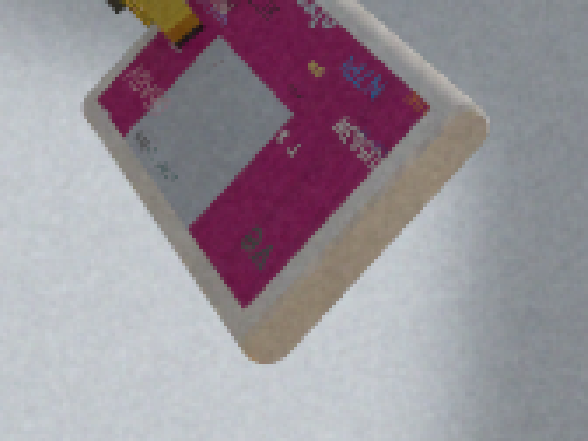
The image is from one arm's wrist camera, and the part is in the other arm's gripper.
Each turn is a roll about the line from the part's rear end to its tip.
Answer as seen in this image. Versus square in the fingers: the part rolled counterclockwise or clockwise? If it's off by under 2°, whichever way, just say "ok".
counterclockwise

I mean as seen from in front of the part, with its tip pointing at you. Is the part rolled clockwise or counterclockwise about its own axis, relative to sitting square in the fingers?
counterclockwise

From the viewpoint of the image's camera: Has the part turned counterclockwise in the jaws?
yes

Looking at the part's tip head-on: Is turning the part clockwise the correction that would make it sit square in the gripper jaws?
yes
